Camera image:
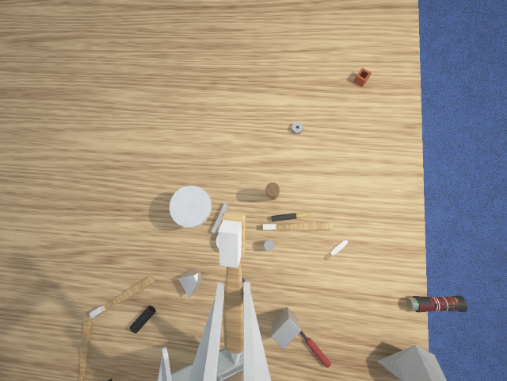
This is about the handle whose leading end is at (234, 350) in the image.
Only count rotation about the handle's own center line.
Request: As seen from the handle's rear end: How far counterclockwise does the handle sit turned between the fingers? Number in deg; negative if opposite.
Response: -10

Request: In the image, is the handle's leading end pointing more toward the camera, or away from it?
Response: Away
